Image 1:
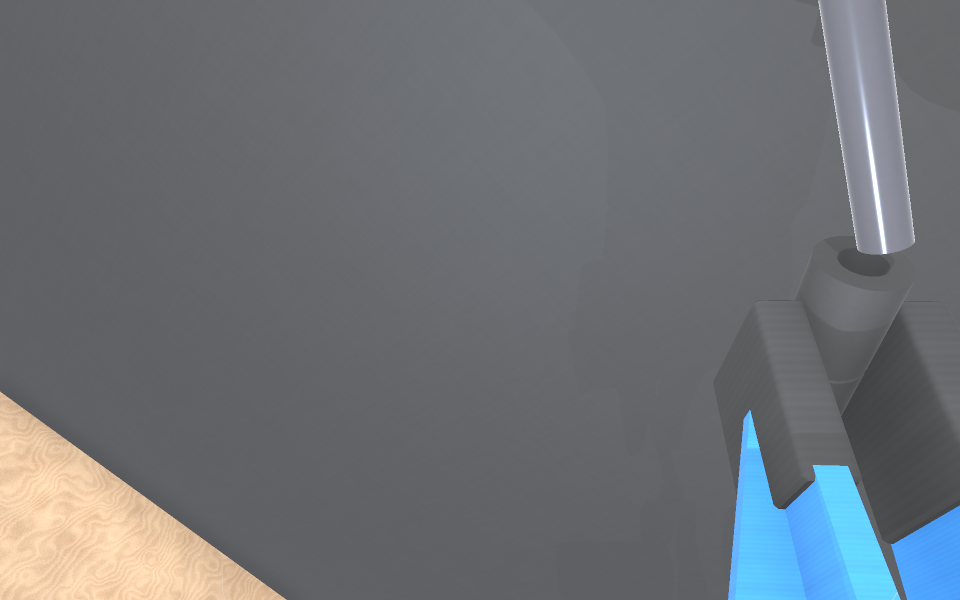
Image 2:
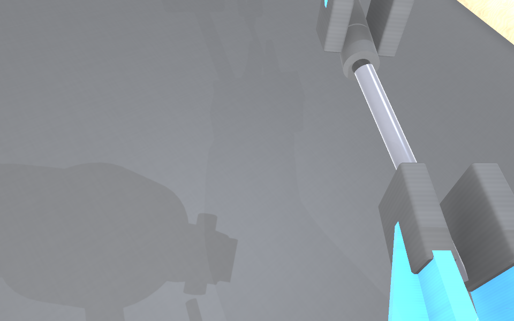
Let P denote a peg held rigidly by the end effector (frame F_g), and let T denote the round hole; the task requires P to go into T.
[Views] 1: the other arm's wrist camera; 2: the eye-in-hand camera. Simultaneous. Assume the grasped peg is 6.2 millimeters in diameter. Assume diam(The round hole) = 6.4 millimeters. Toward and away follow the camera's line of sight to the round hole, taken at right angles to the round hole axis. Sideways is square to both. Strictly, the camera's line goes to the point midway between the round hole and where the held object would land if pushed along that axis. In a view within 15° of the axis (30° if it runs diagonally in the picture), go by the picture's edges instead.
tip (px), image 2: (363, 69)
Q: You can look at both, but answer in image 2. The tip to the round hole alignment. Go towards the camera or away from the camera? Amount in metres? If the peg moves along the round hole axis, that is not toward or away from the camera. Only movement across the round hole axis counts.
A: away, 0.0018 m
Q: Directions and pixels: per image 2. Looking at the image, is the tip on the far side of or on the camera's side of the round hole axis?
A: camera's side
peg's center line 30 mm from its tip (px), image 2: (399, 150)
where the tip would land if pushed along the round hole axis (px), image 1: (872, 270)
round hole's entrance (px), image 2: (361, 66)
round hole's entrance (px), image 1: (863, 261)
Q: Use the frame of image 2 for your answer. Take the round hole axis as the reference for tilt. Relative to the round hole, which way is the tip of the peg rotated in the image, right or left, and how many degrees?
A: Left, 8 degrees
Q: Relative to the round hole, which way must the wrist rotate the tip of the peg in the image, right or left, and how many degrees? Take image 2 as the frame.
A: Right, 8 degrees
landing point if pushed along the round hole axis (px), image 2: (361, 62)
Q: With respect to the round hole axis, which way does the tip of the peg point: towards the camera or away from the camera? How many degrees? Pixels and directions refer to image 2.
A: towards, 26°
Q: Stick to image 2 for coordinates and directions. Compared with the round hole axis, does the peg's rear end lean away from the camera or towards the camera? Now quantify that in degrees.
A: away, 26°
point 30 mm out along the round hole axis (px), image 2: (377, 129)
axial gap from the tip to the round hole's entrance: 0.0042 m
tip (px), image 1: (885, 244)
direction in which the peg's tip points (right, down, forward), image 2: [-0.27, -0.92, 0.29]
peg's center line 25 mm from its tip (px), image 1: (857, 44)
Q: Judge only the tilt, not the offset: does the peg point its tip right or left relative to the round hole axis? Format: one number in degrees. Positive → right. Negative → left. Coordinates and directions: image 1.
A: 26
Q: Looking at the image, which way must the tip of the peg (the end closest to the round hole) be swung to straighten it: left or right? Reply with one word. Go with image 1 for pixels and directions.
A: left
